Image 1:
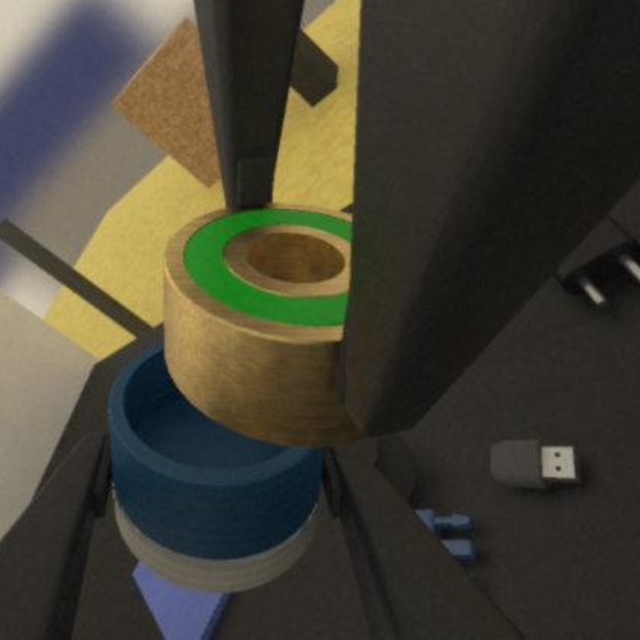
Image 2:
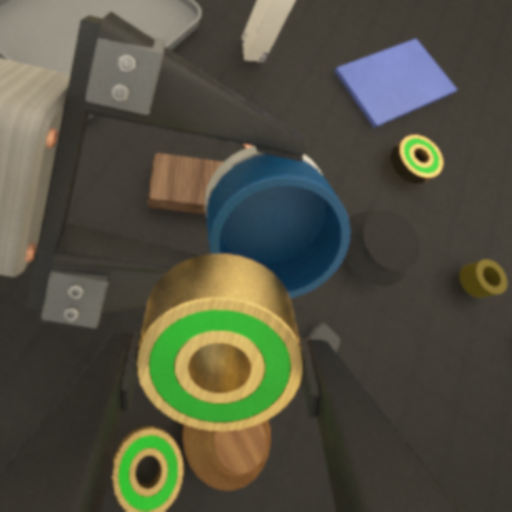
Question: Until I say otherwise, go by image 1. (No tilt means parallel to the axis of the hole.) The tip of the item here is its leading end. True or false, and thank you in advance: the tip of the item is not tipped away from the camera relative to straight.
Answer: False

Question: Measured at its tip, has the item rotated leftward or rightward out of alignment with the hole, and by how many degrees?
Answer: Leftward, 1.5°

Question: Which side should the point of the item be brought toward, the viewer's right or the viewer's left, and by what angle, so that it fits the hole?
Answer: The viewer's right, 1.5°

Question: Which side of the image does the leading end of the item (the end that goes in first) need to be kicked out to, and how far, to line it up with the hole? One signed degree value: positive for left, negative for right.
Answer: -1.5°

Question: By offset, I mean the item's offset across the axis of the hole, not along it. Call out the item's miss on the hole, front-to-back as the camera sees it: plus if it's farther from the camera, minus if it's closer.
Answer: -16.8 mm

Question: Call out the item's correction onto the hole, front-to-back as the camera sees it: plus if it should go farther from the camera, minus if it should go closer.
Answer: +16.8 mm

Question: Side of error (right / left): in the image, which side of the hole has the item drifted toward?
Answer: Right

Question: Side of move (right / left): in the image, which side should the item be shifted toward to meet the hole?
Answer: Left
